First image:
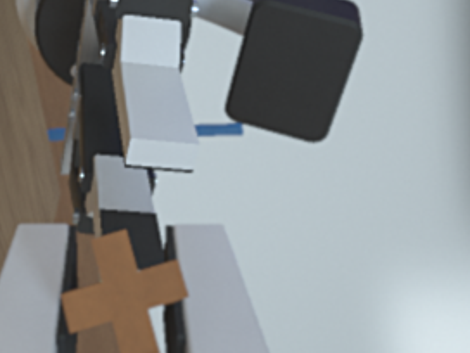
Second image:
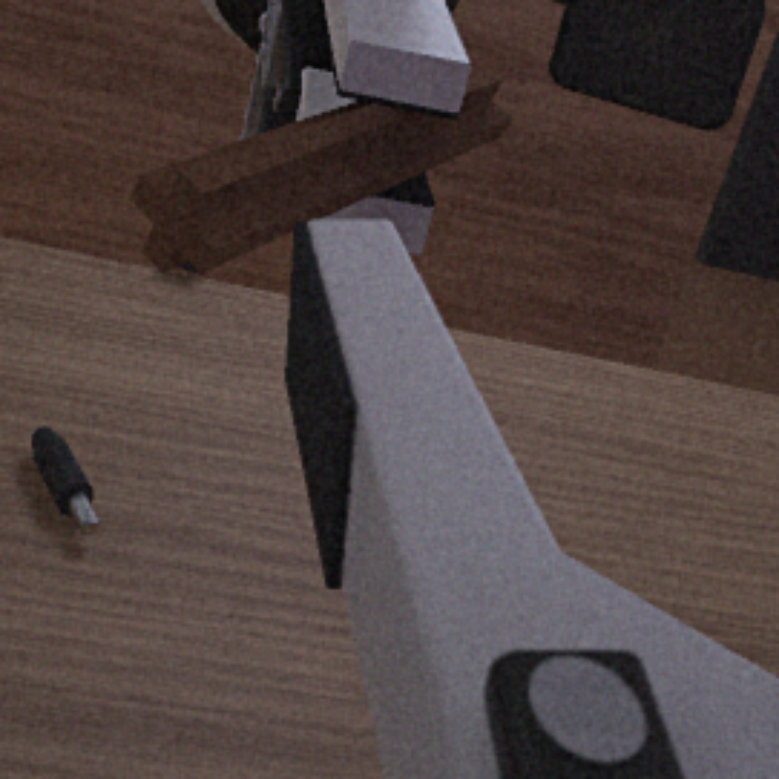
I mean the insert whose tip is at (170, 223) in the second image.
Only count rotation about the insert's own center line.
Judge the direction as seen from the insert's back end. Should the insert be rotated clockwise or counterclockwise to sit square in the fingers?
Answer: clockwise

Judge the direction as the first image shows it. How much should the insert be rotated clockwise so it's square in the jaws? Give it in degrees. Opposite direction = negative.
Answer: 15.9
